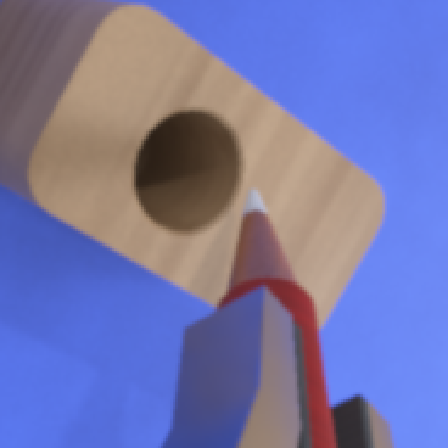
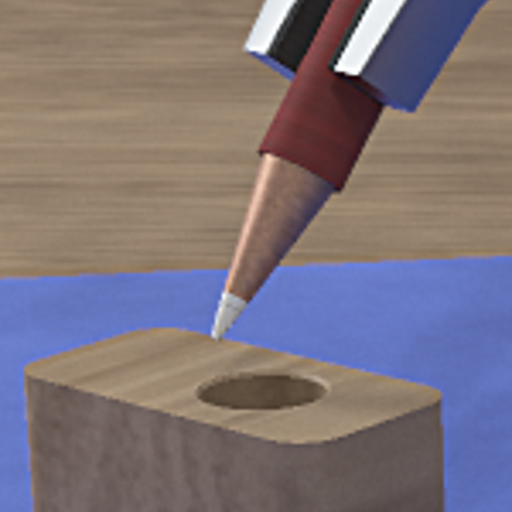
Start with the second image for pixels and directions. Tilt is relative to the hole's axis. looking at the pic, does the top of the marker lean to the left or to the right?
right

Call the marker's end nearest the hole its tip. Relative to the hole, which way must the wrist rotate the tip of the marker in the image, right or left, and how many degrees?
Right, 29 degrees

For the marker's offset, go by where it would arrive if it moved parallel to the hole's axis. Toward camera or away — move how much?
4 mm toward the camera.

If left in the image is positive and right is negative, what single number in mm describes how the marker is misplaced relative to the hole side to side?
+6 mm

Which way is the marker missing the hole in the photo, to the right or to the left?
It's missing it to the left.

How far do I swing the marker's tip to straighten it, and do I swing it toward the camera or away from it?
20°, away from the camera

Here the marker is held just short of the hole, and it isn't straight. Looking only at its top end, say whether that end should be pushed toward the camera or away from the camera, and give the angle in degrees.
Toward the camera, 20°
